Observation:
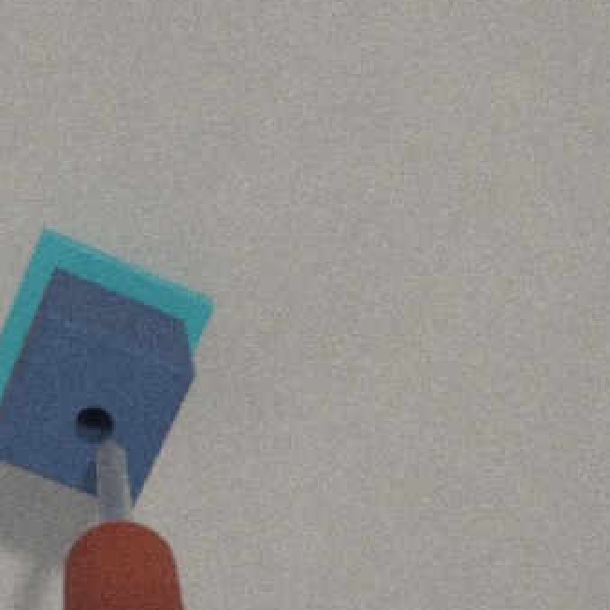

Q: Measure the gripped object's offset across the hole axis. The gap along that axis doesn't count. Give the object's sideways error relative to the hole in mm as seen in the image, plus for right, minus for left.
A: +2 mm
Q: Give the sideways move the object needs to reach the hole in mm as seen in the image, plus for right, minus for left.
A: -2 mm
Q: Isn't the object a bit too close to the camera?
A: No
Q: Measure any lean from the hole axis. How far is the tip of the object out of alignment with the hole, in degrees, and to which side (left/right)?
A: 2 degrees, left
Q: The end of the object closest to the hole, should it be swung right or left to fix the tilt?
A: It should be swung right.
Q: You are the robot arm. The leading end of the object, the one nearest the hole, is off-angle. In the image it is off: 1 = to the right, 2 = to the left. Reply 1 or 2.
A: 2
